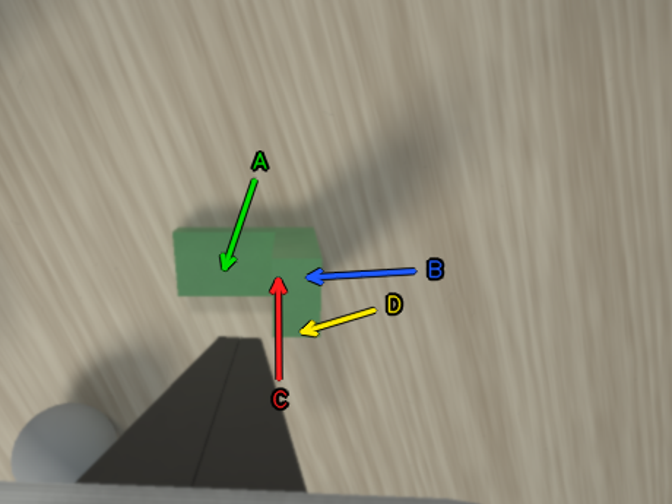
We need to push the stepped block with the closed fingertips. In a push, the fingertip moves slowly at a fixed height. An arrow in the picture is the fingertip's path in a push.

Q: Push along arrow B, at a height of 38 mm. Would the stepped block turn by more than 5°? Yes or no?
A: No
